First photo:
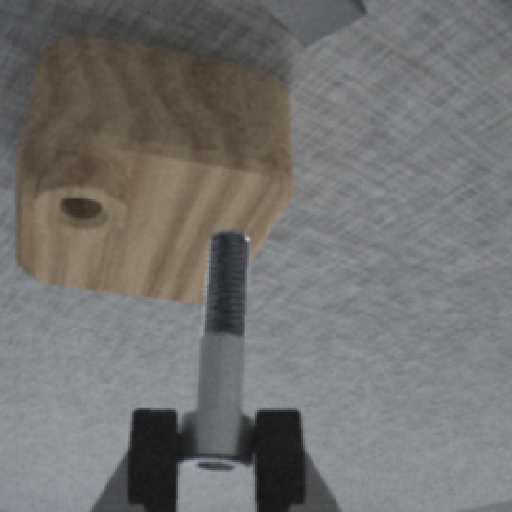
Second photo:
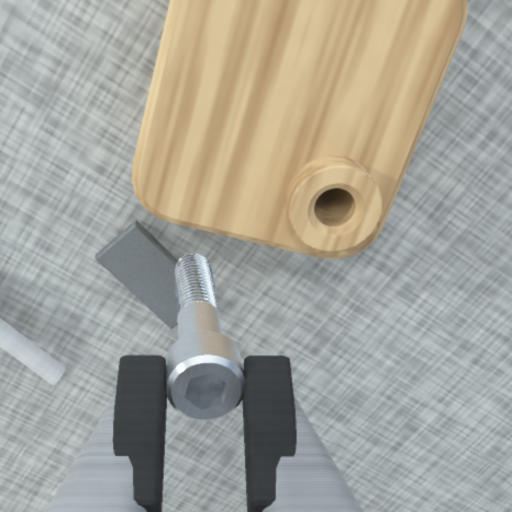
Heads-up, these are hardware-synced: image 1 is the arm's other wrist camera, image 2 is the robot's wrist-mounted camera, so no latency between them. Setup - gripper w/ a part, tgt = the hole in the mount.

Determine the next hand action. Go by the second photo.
Tilt the part's back end 2° to the left, pivoting on its leading end. Move the part 32.8 mm to the right. Then slide it straight in.
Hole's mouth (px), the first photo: [79, 213]
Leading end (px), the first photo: [230, 240]
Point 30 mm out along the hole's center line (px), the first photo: [62, 346]
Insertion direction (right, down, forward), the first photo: [0.02, -0.91, 0.41]
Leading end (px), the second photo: [193, 269]
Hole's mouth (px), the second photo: [336, 210]
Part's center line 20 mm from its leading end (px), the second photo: [198, 317]
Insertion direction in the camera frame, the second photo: [-0.02, -0.43, 0.90]
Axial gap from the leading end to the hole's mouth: 11.1 mm
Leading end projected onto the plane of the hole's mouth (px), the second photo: [193, 247]
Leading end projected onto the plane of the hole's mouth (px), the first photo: [230, 191]
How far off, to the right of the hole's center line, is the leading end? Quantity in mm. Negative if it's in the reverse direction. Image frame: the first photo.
+30.2
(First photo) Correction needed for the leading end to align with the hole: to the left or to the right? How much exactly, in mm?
30.2 mm left
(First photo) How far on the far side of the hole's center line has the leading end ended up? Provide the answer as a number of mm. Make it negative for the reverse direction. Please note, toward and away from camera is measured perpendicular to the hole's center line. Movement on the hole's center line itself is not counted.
-12.7
